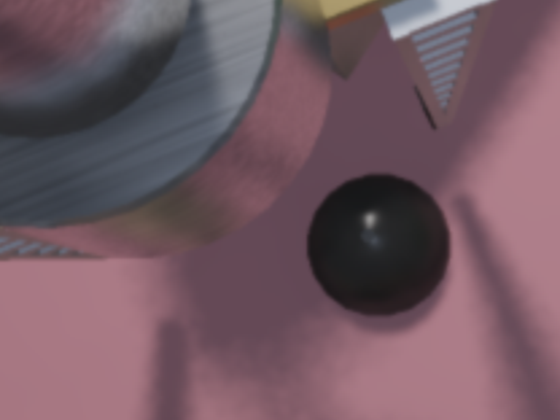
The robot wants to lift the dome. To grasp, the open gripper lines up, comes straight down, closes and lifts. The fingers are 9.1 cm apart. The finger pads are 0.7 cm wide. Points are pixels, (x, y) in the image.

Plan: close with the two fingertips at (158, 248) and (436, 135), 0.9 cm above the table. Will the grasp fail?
Yes.
